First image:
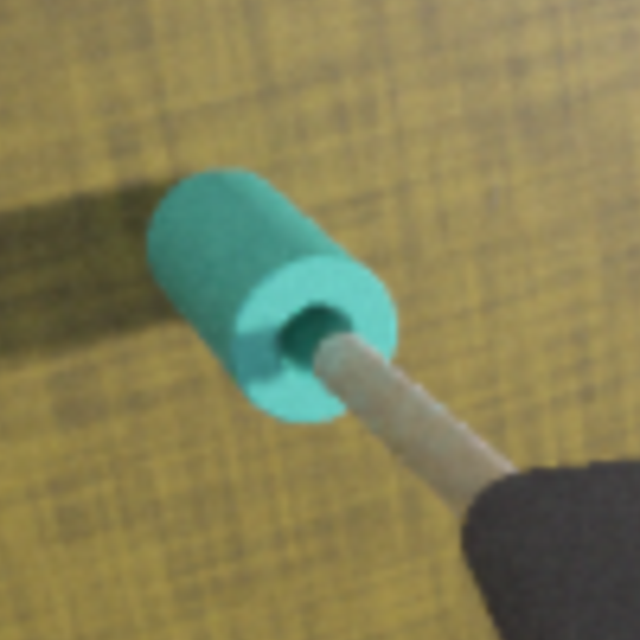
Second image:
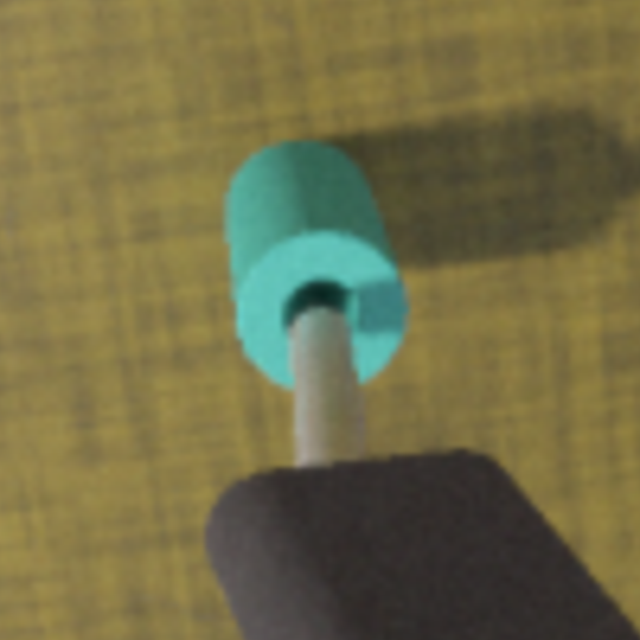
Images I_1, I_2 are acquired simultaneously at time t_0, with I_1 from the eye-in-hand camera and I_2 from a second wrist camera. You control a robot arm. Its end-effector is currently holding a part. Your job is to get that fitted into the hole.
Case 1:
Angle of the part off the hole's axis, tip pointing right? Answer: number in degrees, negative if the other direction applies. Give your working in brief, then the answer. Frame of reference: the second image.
Tip at x=321, y=333
20 mm back along its center line: x=329, y=418
If it were straight, that would be at x=339, y=417
The difference has a component of 10.3 px left
At about 11.57 px/mm, that's 10.3 / 11.57 = 0.9 mm
Its tail end leans asin(0.9 / 20) = 3° that way, so its tip points right
Answer: +3

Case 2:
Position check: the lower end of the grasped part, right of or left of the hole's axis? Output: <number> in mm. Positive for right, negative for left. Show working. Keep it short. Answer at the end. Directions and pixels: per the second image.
Tip at x=321, y=333, hole at x=323, y=314
Gap along the axis ≈ 5.1 mm
Pushed straight in, it lands at x=316, y=315
Its miss has a component of 6.4 px left
Scale that way ≈ 10.1 px/mm
Offset = 6.4 / 10.1 = 0.6 mm
Answer: -0.6

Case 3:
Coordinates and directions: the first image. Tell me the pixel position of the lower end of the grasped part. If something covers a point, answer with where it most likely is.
x=338, y=358

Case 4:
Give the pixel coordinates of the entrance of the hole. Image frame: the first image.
x=315, y=342

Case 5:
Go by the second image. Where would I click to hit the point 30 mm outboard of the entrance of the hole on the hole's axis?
x=352, y=441

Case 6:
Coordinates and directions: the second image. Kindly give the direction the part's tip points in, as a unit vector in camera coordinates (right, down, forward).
[0.13, -0.26, 0.96]

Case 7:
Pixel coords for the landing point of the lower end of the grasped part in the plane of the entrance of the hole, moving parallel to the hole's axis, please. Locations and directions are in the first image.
x=321, y=340
